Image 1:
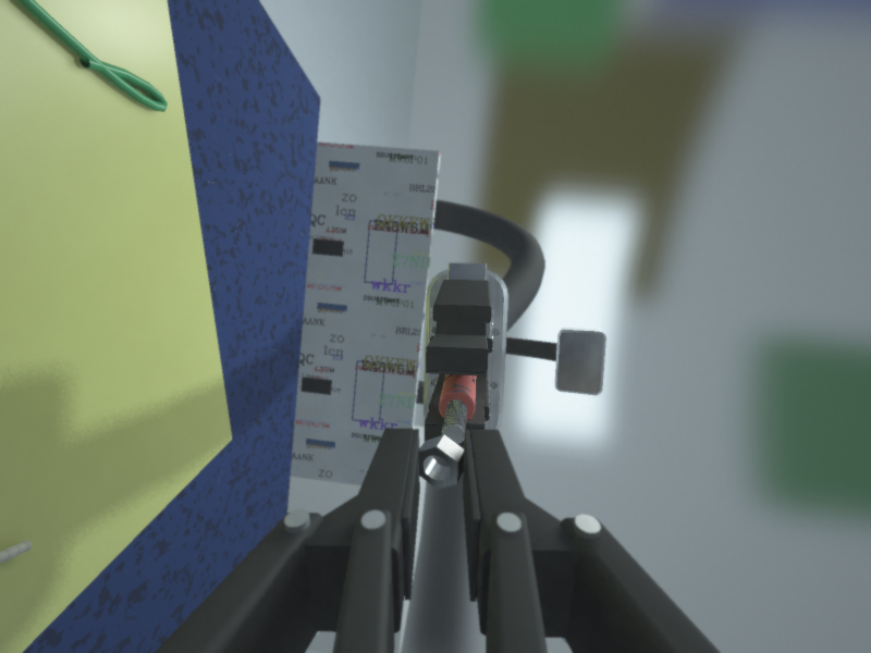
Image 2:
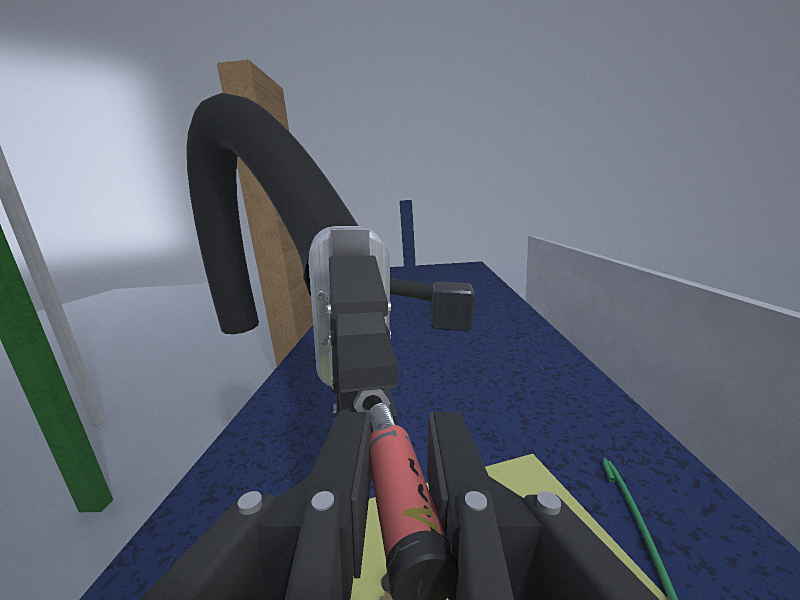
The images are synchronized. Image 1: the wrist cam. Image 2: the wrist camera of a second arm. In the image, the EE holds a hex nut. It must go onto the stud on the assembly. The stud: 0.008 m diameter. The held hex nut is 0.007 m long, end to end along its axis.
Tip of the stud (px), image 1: (453, 435)
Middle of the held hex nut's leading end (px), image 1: (444, 455)
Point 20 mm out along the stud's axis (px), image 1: (448, 474)
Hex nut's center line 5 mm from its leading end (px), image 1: (438, 464)
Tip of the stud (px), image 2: (379, 412)
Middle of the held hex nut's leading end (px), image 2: (372, 405)
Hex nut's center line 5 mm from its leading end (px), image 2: (371, 401)
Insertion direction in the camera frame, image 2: [0.20, 0.24, -0.95]
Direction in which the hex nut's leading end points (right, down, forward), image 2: [0.19, 0.00, -0.98]
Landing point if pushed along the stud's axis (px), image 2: (375, 417)
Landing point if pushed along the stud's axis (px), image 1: (446, 439)
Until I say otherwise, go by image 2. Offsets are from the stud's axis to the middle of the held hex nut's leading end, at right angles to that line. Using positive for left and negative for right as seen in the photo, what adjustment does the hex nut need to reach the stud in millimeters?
-2.1 mm
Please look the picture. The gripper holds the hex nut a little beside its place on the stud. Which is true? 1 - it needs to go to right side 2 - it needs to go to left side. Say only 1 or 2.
1
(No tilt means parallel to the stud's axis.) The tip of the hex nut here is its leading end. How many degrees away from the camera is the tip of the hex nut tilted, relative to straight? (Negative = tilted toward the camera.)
-14°
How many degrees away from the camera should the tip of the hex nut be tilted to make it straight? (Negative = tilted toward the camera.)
14°
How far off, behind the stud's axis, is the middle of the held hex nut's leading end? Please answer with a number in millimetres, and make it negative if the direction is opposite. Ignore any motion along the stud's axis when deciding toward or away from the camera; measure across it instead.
1.7
